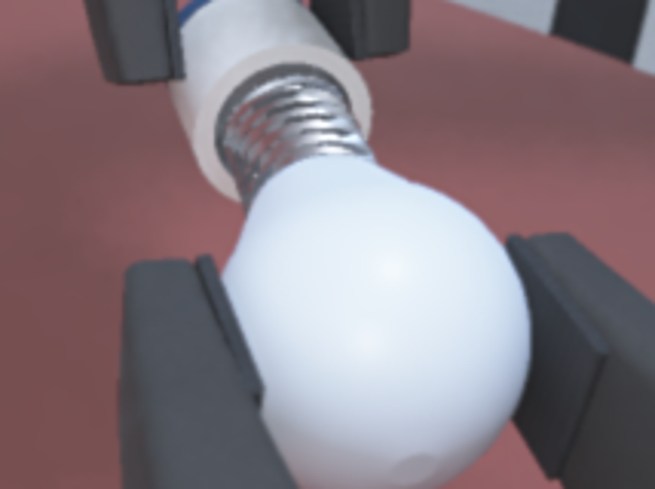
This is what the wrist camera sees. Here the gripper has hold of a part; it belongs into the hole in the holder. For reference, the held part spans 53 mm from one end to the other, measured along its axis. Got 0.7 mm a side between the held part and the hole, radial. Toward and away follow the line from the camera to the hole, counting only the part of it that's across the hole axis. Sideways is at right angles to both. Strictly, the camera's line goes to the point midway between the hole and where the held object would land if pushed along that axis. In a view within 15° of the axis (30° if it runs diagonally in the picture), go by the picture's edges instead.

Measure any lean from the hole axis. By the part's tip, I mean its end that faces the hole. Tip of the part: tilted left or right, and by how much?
Right by 5°

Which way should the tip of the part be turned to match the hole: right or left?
Left

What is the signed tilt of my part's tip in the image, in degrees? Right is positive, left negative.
5°

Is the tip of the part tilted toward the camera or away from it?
toward
